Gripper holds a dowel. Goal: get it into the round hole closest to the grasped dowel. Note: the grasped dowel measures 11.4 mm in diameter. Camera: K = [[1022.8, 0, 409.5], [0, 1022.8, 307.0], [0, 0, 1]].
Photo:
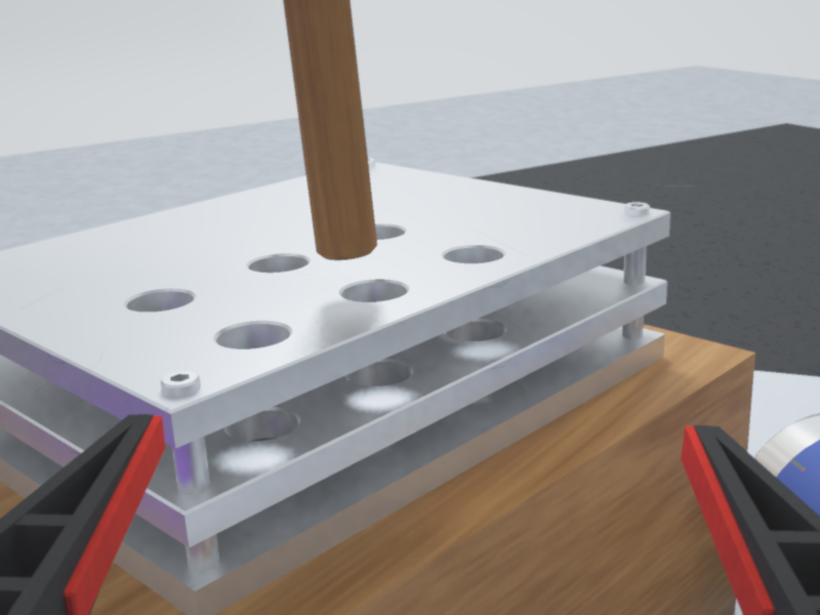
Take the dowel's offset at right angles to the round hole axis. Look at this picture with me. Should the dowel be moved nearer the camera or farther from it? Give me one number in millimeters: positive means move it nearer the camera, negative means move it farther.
-1.5 mm
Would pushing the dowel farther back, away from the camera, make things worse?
No
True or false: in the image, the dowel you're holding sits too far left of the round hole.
True
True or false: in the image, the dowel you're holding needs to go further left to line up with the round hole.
False
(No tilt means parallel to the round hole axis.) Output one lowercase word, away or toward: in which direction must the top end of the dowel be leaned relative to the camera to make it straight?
toward
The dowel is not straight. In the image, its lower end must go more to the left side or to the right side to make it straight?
left
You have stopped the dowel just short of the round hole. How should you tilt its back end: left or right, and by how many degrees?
Right, 3°
